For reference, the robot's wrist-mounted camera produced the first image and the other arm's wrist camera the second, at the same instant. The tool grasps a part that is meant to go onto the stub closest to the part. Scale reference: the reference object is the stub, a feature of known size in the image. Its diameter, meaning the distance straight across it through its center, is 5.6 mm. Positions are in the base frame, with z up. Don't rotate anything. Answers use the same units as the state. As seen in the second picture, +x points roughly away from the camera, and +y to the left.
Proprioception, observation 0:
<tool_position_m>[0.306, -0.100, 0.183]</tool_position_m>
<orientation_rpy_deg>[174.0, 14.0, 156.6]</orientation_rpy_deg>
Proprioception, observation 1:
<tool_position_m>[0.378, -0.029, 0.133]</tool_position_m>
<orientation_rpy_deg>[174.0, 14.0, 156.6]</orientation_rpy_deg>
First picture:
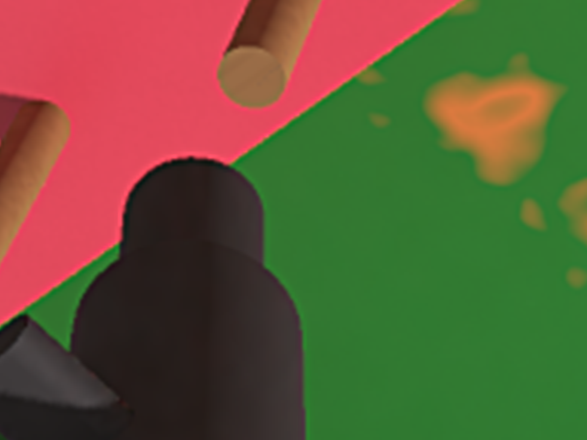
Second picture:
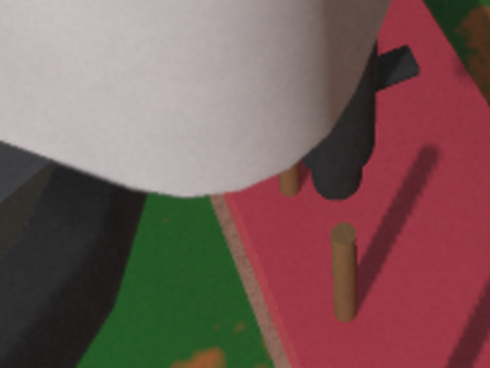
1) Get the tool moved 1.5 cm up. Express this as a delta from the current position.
[0.000, 0.000, 0.015]
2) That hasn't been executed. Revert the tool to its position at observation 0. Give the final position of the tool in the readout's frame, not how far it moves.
[0.306, -0.100, 0.183]
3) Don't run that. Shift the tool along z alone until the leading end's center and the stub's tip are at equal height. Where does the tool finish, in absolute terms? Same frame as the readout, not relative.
[0.378, -0.029, 0.114]
